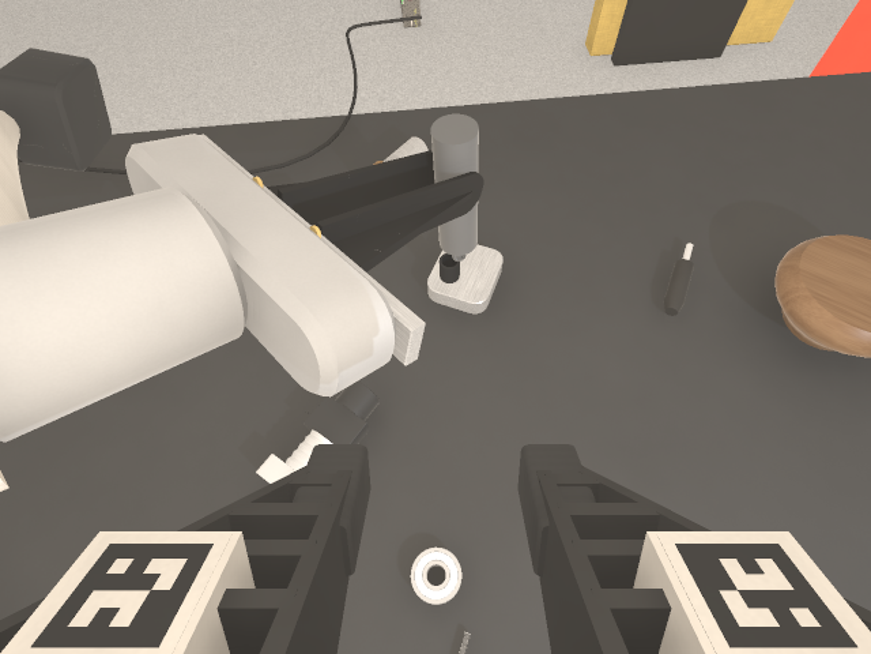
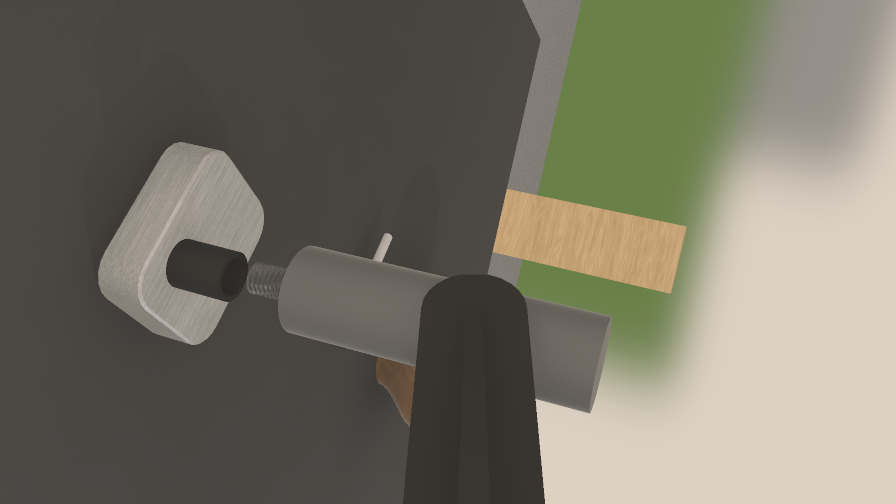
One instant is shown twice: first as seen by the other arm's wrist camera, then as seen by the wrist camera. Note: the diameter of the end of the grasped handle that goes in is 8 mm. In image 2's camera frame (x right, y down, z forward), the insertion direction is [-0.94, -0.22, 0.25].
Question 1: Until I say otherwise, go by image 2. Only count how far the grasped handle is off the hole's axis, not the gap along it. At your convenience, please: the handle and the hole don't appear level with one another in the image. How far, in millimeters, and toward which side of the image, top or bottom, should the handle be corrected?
Toward the bottom, 1.2 mm

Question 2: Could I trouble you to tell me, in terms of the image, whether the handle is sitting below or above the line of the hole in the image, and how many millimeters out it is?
Above, 1.2 mm

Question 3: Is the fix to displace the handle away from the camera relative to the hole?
No

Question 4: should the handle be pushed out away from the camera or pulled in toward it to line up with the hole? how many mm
pulled in toward the camera, 5.2 mm

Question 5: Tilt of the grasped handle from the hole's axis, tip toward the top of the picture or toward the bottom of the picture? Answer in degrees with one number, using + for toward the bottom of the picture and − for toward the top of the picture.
0.7

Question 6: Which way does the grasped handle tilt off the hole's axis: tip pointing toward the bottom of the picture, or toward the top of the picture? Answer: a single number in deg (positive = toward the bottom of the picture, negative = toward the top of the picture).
0.7

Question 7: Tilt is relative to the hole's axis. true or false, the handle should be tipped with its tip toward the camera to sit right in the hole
true
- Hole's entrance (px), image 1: [449, 260]
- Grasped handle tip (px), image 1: [458, 256]
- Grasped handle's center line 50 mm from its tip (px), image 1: [456, 187]
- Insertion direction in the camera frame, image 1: [0.01, 0.50, 0.87]
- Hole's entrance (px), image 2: [233, 276]
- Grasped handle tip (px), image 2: [255, 277]
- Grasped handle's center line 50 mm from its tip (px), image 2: [453, 327]
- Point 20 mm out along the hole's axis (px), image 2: [310, 297]
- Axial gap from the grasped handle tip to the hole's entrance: 2.6 mm
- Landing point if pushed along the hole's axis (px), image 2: [245, 275]
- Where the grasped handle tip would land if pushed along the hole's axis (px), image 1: [458, 259]

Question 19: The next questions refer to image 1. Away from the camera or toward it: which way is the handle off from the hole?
away

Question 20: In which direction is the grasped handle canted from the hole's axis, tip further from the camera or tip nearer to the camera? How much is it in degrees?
Nearer, 0.8 degrees

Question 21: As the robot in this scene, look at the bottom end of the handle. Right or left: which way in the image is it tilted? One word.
right
